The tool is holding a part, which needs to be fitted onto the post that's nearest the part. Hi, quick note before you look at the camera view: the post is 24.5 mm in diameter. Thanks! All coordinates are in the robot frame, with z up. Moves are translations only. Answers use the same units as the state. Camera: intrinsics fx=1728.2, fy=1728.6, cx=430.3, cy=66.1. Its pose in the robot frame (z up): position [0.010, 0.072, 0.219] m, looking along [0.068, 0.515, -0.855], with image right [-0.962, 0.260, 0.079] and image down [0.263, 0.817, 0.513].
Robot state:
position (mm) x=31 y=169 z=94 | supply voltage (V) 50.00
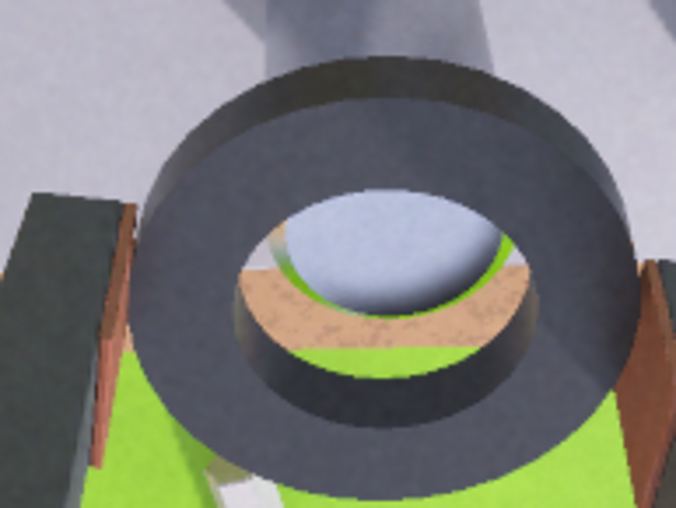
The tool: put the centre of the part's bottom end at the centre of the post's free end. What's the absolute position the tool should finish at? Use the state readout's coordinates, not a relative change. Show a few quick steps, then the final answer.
Now at x=31 y=169 z=94
Move by x=-2 y=-1 z=-3
x: 31 - 2 = 29
y: 169 - 1 = 168
z: 94 - 3 = 91
=> x=29 y=168 z=91
